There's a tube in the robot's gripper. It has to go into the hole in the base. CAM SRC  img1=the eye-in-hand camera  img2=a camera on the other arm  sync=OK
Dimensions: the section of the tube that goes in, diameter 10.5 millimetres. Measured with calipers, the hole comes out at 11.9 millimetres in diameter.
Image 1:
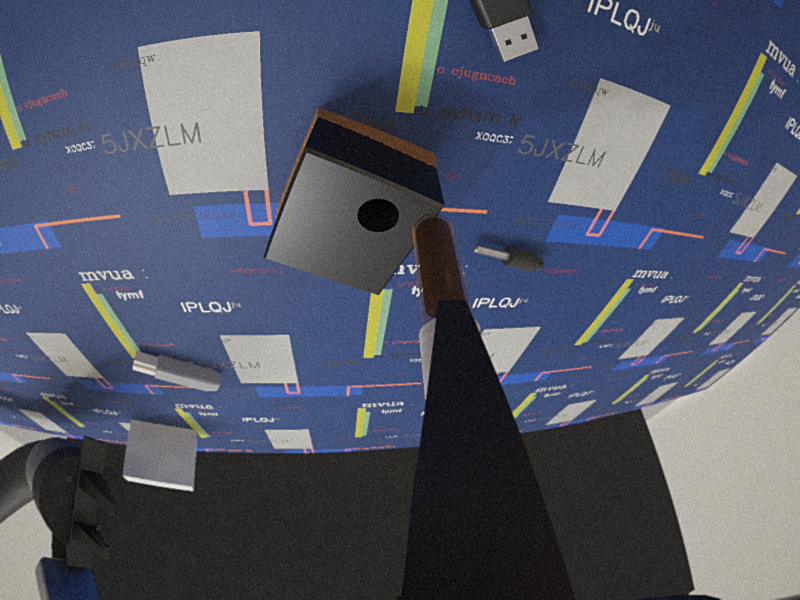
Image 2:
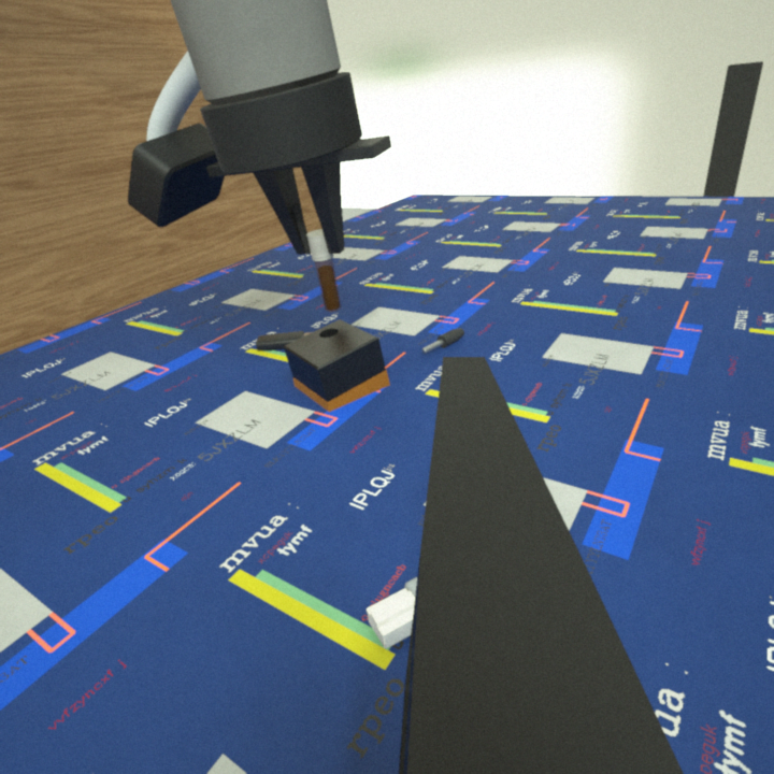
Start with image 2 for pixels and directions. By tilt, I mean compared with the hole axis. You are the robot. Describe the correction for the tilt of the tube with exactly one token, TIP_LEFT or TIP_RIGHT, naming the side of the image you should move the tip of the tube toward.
TIP_RIGHT
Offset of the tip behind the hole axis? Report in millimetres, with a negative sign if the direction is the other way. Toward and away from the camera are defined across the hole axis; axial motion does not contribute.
13
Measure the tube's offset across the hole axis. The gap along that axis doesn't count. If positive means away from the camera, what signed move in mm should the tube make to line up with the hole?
-13 mm
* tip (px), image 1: (432, 227)
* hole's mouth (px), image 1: (378, 215)
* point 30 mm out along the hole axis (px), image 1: (376, 294)
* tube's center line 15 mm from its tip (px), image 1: (439, 269)
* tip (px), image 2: (333, 308)
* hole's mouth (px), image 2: (328, 332)
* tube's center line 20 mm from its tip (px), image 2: (327, 278)
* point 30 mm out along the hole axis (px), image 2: (316, 286)
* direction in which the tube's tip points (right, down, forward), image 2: [0.13, 0.83, 0.54]
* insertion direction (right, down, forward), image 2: [0.18, 0.82, 0.54]
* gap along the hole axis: 9 mm
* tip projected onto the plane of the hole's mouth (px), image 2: (336, 321)
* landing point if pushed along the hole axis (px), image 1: (429, 207)
